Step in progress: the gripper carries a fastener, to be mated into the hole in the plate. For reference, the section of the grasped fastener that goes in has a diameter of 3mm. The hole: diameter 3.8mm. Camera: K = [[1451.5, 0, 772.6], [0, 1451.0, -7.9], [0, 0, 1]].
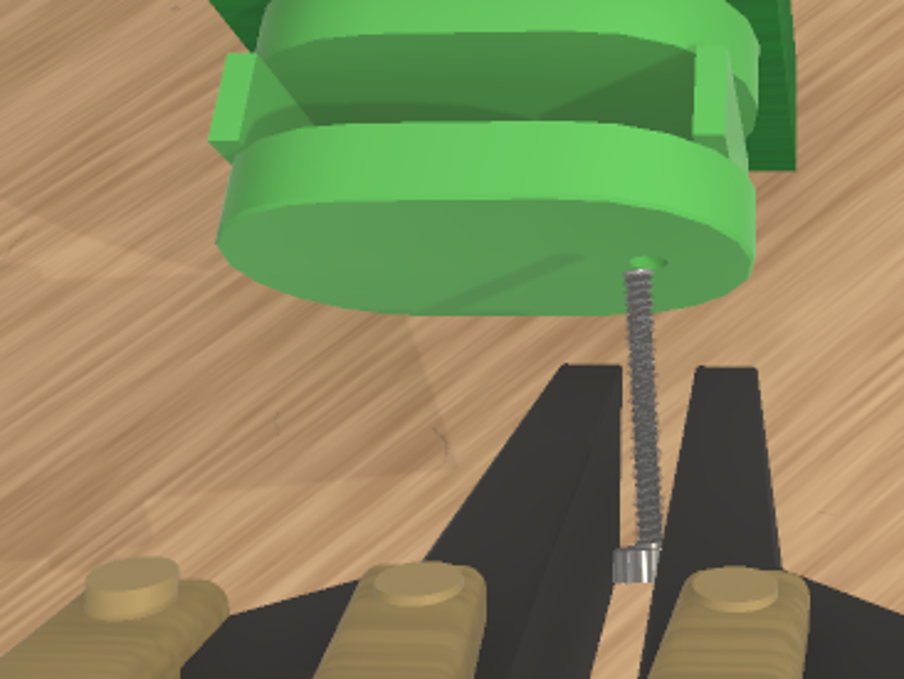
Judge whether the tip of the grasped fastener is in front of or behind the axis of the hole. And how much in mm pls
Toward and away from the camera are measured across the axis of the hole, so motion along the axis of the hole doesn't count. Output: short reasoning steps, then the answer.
Tip at [637, 271], hole at [648, 262]
Gap along the axis ≈ 3.8 mm
Pushed straight in, it lands at [639, 232]
Its miss has a component of 30.0 px toward the viewer
Scale that way ≈ 3.54 px/mm
Offset = 30.0 / 3.54 = 8.5 mm
Answer: 8.5 mm in front

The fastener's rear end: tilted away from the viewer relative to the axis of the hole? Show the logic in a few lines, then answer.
If it were straight, the fastener would be seen about 71° from end-on
It's seen about 84° from end-on
Its rear end leans 84 - 71 = 13° away from the viewer, so its tip points toward the viewer
Answer: yes

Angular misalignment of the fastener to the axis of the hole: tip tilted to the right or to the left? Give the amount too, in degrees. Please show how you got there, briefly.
Tip at [637, 271]
20 mm back along its center line: [648, 498]
If it were straight, that would be at [624, 494]
The difference has a component of 24.6 px to the right
At about 11.46 px/mm, that's 24.6 / 11.46 = 2.1 mm
Its rear end leans asin(2.1 / 20) = 6° that way, so its tip points to the left
Answer: 6° left
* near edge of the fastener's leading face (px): [638, 269]
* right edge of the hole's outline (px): [668, 263]
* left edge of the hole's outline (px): [629, 261]
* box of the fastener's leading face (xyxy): [622, 269, 653, 272]
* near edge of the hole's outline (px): [649, 256]
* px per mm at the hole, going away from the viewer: 3.4
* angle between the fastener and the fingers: 73°
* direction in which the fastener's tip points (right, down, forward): [-0.07, -0.96, 0.28]
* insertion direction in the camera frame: [0.01, -0.87, 0.50]
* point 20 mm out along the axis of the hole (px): [637, 470]
